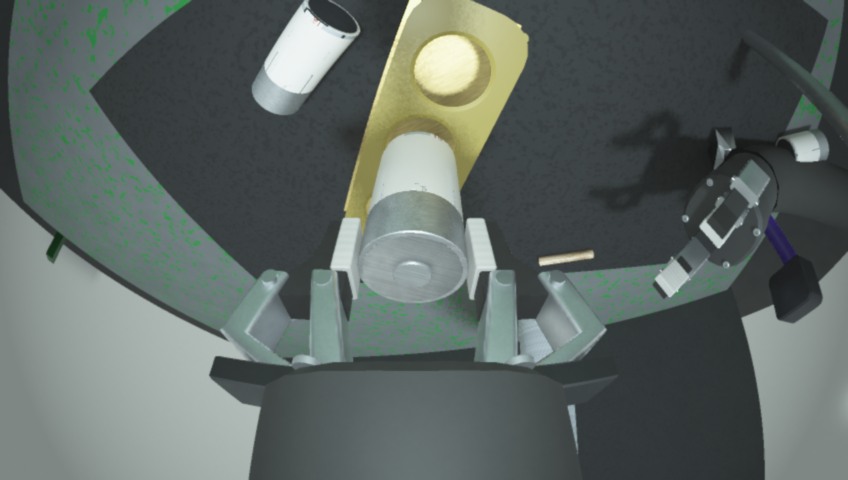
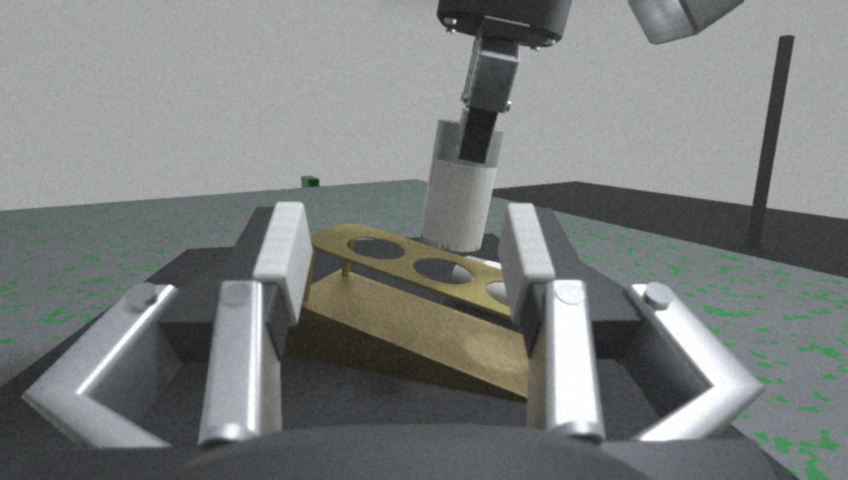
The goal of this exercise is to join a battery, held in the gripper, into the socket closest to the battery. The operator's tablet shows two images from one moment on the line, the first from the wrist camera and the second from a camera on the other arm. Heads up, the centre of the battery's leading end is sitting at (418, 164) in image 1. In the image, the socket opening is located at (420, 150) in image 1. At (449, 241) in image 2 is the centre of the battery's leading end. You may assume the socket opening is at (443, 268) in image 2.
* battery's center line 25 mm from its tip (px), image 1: (416, 198)
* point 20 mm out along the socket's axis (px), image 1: (422, 170)
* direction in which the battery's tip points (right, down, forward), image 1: [0.01, -0.71, 0.71]
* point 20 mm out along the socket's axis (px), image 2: (451, 233)
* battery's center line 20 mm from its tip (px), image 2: (456, 205)
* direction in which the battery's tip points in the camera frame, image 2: [-0.16, 0.95, 0.28]
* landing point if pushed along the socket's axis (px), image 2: (443, 267)
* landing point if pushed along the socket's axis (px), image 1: (417, 149)

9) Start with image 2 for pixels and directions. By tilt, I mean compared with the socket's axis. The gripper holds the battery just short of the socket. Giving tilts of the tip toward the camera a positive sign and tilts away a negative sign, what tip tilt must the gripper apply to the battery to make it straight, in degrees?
-2°

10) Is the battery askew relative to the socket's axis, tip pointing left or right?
right

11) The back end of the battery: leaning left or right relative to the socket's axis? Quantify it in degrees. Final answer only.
left, 2 degrees

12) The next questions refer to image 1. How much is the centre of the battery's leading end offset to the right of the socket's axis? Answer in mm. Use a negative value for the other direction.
-2

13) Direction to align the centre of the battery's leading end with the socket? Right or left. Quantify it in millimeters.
right, 2 mm
